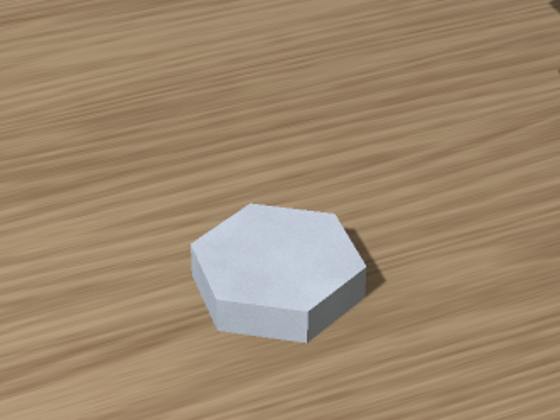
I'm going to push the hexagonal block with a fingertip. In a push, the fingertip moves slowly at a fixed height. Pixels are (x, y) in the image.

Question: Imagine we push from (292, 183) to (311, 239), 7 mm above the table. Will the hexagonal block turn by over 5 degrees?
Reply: Yes
